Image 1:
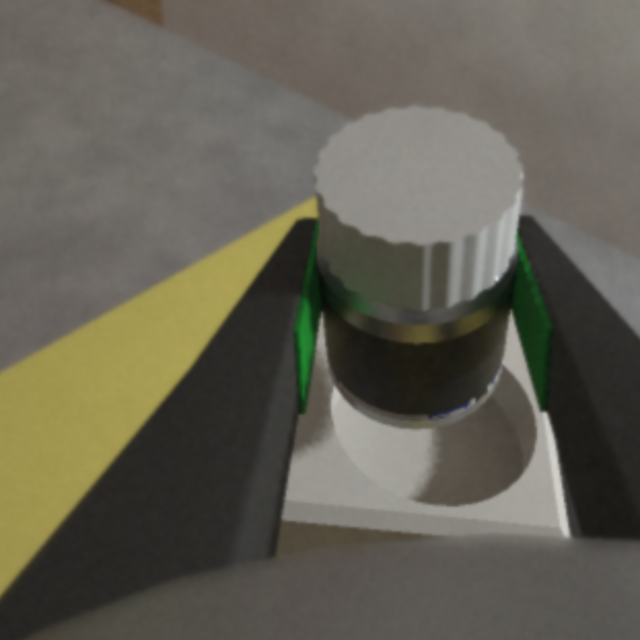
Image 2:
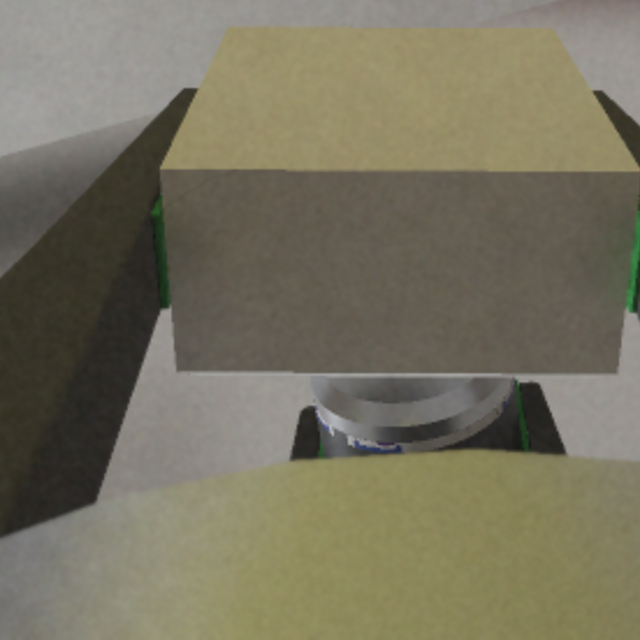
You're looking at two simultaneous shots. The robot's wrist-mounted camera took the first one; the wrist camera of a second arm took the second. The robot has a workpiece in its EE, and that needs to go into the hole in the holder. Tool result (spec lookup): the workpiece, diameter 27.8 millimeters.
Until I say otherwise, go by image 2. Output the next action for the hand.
Tilt the workpiece's back end 9° left and 5° farther from the camera, pivoting on its leading end. Move the workpiece 5.4 mm left. Then push it straight in.
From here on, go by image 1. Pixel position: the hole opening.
(434, 411)
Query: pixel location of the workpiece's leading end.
(414, 359)
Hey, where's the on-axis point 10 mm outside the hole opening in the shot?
(446, 373)
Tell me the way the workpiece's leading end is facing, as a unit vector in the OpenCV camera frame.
[0.01, 0.72, 0.70]
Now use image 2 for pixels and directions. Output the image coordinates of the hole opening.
(368, 282)
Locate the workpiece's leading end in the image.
(407, 349)
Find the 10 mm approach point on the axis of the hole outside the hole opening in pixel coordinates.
(368, 345)
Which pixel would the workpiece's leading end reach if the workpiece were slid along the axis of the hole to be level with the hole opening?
(409, 278)
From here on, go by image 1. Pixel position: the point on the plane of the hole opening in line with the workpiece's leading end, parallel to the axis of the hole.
(403, 402)
